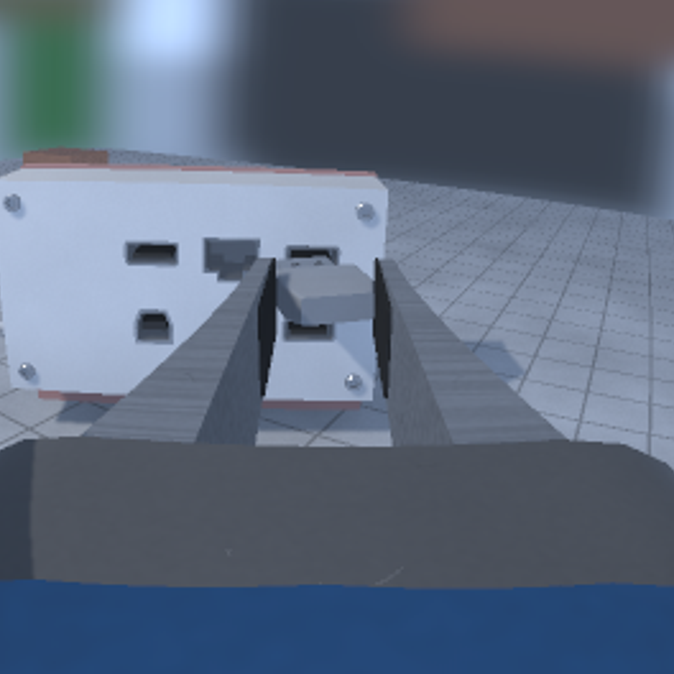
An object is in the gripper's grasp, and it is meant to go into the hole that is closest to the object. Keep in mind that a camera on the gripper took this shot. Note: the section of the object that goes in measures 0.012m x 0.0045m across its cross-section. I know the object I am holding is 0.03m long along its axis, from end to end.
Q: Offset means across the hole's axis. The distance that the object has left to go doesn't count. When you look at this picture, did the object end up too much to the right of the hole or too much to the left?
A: left

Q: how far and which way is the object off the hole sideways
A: 3 mm left

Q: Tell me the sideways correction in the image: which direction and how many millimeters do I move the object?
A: Right, 3 mm

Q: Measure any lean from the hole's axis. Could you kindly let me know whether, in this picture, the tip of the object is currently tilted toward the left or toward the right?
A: The tip is tilted toward the left.

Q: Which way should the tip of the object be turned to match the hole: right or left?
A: Right
